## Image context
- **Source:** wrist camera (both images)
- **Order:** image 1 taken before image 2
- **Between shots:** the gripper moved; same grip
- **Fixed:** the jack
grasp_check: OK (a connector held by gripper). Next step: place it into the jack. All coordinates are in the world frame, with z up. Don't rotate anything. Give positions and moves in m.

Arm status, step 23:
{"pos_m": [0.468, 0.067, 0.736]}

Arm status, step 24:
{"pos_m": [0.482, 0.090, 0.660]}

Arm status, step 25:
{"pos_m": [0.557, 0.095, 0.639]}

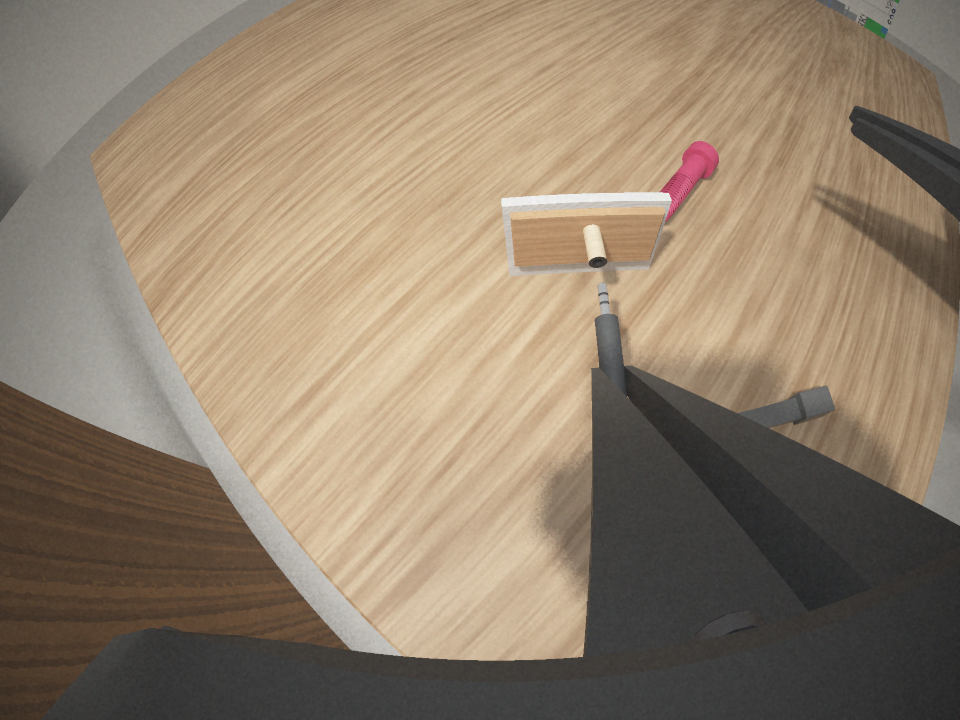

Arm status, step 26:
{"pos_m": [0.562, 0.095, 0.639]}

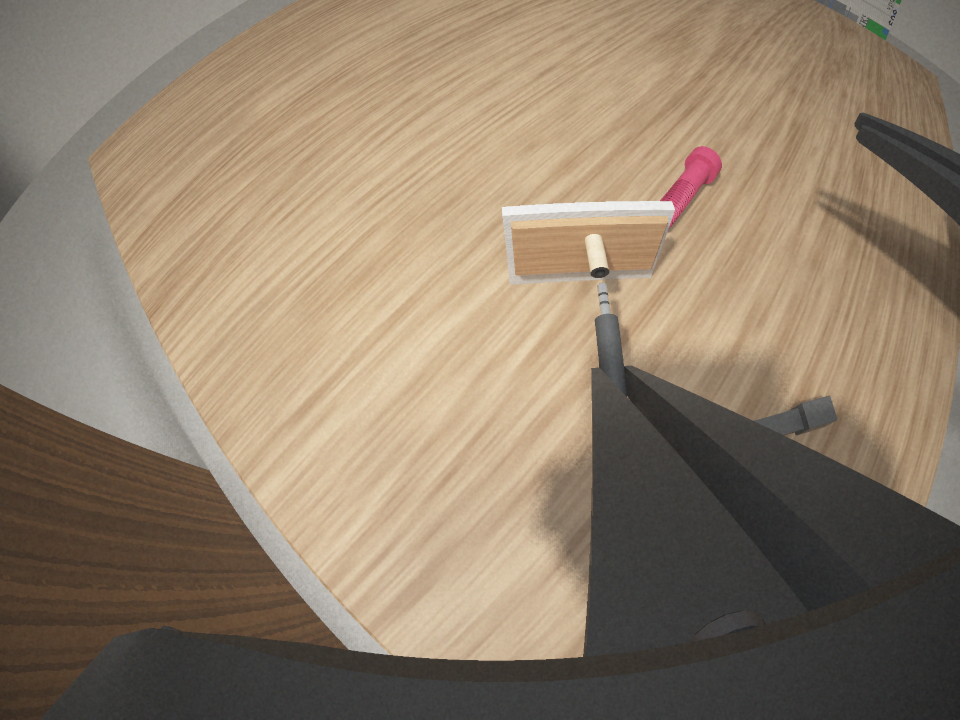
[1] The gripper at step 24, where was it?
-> [0.482, 0.090, 0.660]
